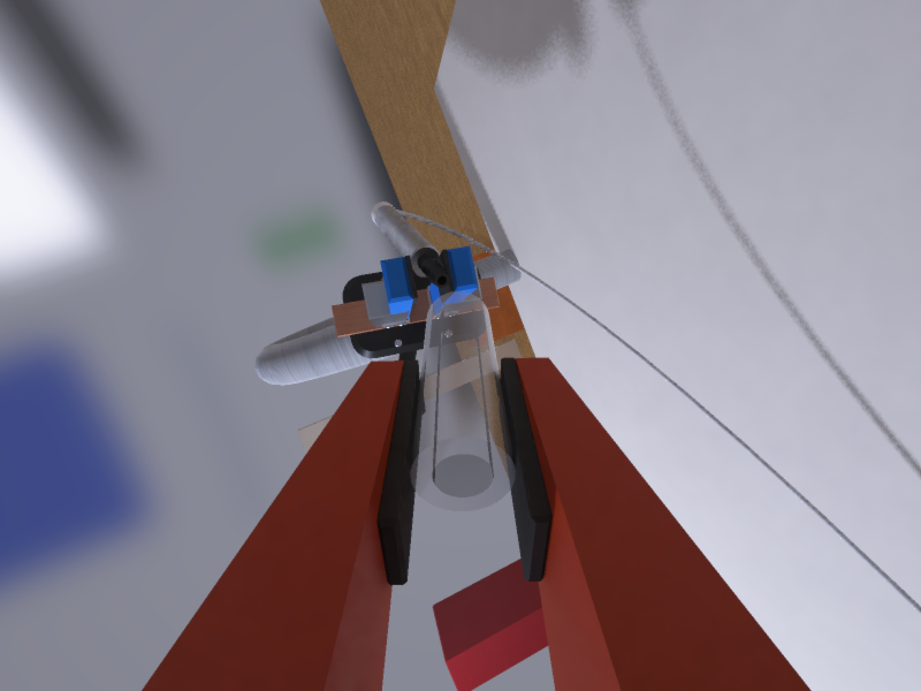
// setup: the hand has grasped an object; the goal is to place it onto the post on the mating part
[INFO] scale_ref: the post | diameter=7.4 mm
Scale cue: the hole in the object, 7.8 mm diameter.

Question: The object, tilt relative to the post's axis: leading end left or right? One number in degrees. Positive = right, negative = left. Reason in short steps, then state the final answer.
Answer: Leading end at [458, 319]
30 mm back along its center line: [460, 409]
If it were straight, that would be at [523, 401]
The difference has a component of 60.0 px left
At about 6.09 px/mm, that's 60.0 / 6.09 = 9.9 mm
Its tail end leans asin(9.9 / 30) = 19° that way, so its leading end points right
Answer: 19
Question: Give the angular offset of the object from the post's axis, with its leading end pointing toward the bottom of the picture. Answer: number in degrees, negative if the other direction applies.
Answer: 0
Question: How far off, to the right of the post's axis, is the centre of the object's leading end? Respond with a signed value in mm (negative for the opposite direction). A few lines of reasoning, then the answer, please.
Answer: Leading end at [458, 319], post at [442, 280]
Gap along the axis ≈ 67.3 mm
Pushed straight on, it lands at [390, 235]
Its miss has a component of 49.2 px left
Scale that way ≈ 2.73 px/mm
Offset = 49.2 / 2.73 = 18.0 mm
Answer: -18.0
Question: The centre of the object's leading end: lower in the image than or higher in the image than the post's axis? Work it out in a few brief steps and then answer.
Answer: Leading end at [458, 319], post at [442, 280]
Gap along the axis ≈ 67.3 mm
Pushed straight on, it lands at [390, 235]
Its miss has a component of 51.1 px toward the top of the picture
Scale that way ≈ 2.7 px/mm
Offset = 51.1 / 2.7 = 18.9 mm
Answer: higher
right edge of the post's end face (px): [449, 279]
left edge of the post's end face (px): [434, 281]
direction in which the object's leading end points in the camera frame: [-0.02, -0.51, 0.86]
